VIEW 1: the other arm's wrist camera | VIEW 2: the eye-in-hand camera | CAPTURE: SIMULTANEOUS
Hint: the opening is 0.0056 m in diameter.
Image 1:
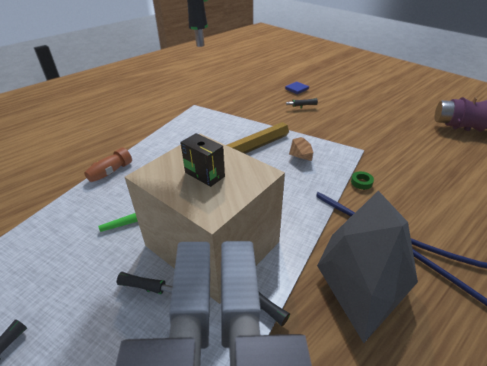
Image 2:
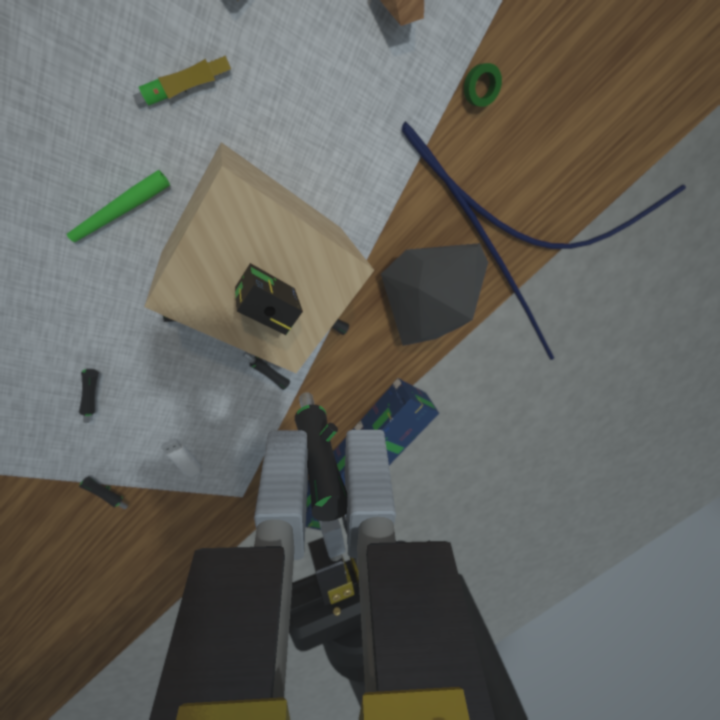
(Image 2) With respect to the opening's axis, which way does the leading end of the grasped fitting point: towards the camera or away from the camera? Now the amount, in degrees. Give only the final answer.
0°
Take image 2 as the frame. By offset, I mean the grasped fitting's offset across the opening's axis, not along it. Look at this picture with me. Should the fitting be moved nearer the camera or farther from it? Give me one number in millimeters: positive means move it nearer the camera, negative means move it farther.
+1 mm
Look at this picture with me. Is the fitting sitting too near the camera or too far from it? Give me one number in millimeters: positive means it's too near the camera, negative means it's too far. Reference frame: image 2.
-1 mm
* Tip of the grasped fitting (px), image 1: (200, 45)
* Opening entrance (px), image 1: (201, 143)
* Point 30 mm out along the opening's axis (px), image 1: (196, 105)
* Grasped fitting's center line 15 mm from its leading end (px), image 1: (197, 18)
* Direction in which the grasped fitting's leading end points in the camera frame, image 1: [0.04, 0.77, 0.63]
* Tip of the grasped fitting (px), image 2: (306, 397)
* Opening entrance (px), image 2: (269, 311)
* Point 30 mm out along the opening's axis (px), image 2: (276, 343)
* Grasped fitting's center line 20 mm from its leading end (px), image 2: (315, 436)
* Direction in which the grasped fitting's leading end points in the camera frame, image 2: [-0.25, -0.56, 0.79]
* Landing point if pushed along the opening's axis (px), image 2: (282, 310)
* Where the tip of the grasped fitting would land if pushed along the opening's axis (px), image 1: (209, 143)
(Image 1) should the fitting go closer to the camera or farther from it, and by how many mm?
farther from the camera, 1 mm
